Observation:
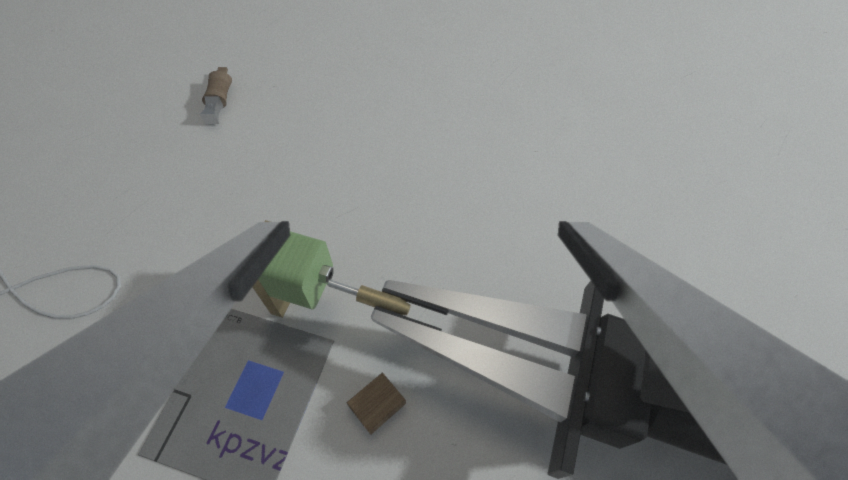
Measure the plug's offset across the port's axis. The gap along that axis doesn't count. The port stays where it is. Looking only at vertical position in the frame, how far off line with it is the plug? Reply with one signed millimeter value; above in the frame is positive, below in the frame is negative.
-3.9 mm
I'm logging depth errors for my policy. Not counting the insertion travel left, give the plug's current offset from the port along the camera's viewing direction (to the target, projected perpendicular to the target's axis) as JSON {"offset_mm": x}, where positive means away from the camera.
{"offset_mm": -6.0}
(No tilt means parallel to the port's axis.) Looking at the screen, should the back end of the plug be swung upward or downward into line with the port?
upward
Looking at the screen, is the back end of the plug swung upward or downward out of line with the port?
downward
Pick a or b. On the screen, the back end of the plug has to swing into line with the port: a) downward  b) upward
b
